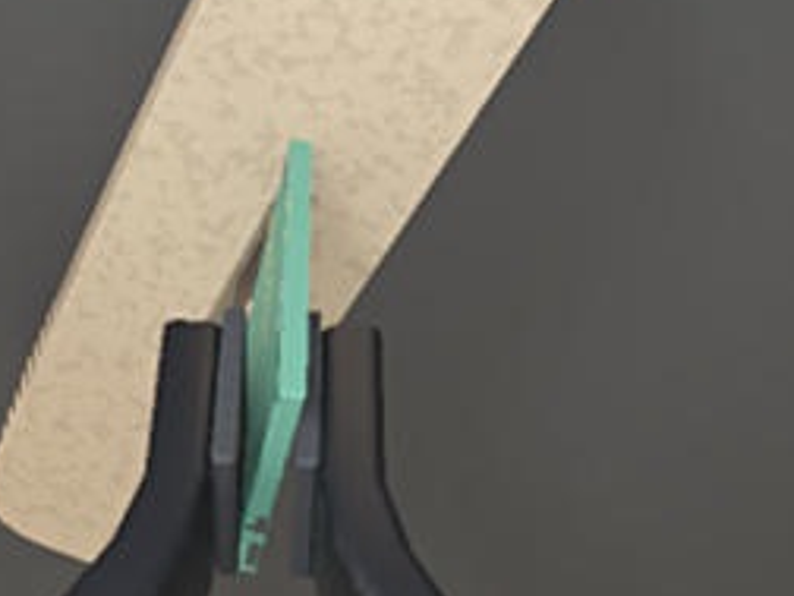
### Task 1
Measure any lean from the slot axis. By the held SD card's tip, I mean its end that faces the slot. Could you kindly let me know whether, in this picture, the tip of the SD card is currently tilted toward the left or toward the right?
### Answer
The tip is tilted toward the left.

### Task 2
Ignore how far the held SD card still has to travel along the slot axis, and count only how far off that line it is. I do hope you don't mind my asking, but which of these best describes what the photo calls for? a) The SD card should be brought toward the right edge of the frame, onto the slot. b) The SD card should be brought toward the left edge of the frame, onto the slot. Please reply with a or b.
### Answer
b

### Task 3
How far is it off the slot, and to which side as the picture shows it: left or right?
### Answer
2 mm to the right

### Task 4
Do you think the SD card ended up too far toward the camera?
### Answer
Yes

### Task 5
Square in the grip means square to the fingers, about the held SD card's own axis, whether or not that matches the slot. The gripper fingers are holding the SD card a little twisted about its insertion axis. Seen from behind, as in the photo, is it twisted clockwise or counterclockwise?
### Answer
Clockwise

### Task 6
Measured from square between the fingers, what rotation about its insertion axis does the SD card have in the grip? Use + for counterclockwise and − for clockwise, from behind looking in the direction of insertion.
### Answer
-9°

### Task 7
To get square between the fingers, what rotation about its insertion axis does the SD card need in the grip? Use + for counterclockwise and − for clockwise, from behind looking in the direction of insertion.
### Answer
9°

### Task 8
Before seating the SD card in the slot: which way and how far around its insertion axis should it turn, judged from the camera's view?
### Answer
clockwise 13°
